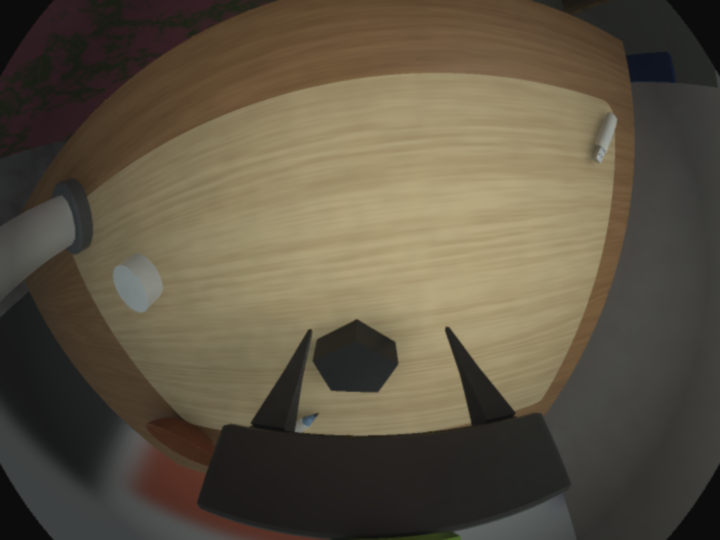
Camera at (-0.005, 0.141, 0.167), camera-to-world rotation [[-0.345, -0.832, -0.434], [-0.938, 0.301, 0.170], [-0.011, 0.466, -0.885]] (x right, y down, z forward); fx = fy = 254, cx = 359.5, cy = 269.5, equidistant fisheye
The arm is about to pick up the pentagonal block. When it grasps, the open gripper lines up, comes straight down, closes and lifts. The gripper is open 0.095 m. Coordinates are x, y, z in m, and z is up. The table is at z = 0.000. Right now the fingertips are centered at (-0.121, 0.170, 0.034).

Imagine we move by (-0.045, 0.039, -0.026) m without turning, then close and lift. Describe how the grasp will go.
It's held firmly, and lifts cleanly.

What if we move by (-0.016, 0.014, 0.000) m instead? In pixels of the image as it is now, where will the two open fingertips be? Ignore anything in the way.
(304, 349) and (430, 348)

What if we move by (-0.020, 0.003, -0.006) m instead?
(321, 344) and (442, 341)

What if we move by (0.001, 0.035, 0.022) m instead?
(263, 361) and (402, 364)

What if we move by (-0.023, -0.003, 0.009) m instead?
(328, 360) and (455, 355)

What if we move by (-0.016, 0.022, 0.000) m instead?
(296, 352) and (420, 351)

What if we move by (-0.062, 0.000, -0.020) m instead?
(346, 364) and (448, 360)
